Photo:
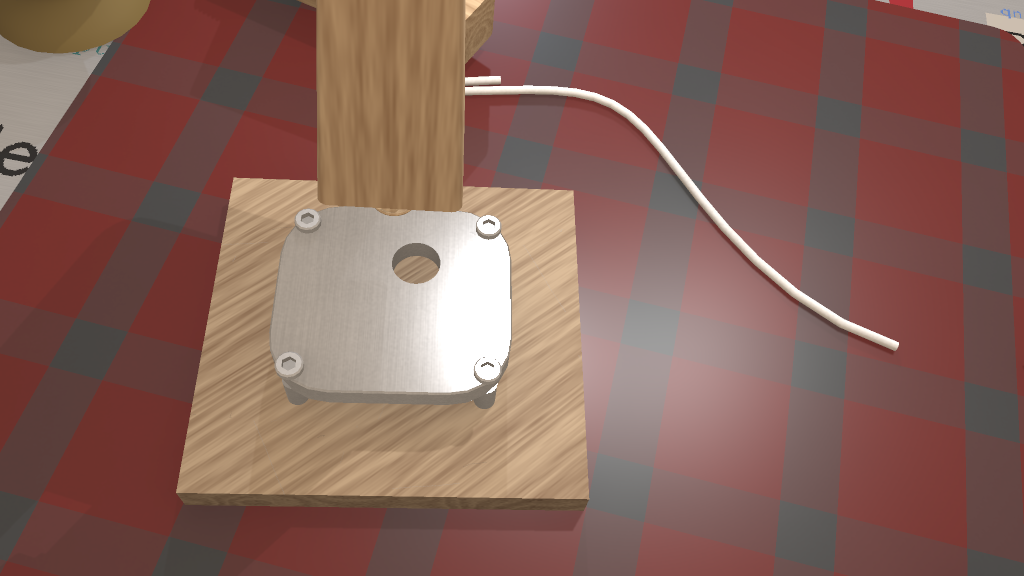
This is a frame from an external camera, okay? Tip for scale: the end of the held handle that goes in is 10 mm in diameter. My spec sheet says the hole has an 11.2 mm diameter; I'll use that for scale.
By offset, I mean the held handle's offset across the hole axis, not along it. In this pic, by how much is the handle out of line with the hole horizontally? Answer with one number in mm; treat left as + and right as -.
+4.2 mm
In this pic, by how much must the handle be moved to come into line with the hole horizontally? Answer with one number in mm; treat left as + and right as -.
-4.2 mm
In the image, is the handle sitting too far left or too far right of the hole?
Left
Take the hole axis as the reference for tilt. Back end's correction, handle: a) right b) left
b
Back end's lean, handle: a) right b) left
a
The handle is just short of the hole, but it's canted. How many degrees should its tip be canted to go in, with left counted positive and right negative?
-2°
